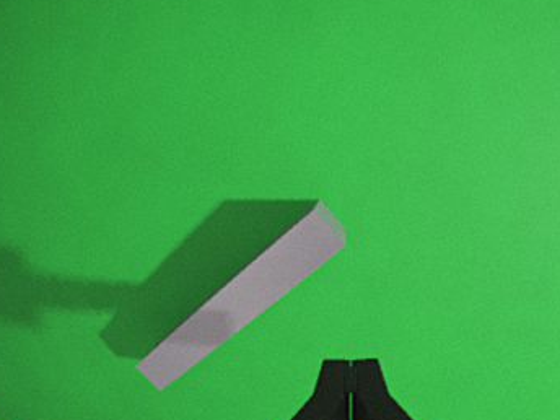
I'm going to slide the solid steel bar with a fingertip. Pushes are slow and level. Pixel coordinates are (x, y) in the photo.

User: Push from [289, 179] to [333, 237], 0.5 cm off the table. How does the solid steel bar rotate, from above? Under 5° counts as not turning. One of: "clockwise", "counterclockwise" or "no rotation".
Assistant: clockwise
